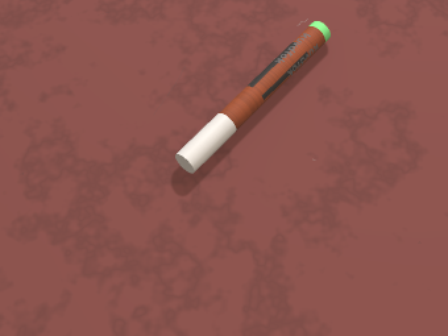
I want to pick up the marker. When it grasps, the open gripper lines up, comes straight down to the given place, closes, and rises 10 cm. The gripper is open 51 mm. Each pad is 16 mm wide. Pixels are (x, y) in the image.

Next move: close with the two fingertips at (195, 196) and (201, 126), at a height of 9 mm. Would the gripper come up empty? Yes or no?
Yes
